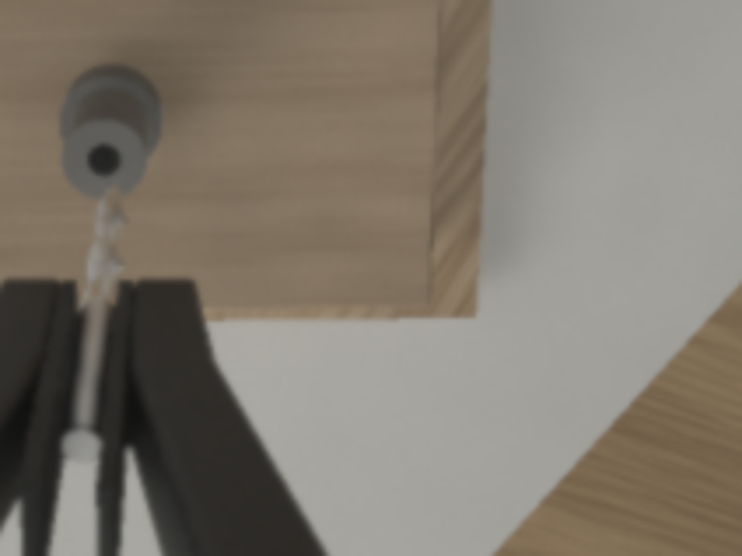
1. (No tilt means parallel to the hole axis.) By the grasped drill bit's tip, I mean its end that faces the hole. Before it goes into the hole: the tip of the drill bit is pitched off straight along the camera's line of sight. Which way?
Toward the lens
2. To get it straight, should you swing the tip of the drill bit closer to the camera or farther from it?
farther
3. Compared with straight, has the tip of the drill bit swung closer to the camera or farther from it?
closer
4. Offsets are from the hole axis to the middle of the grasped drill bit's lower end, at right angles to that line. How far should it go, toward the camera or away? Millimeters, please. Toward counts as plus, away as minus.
+2.2 mm
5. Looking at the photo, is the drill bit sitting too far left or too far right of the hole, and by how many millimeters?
Too far right, 2.6 mm
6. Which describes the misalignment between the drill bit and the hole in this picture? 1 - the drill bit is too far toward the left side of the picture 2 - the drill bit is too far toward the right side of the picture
2
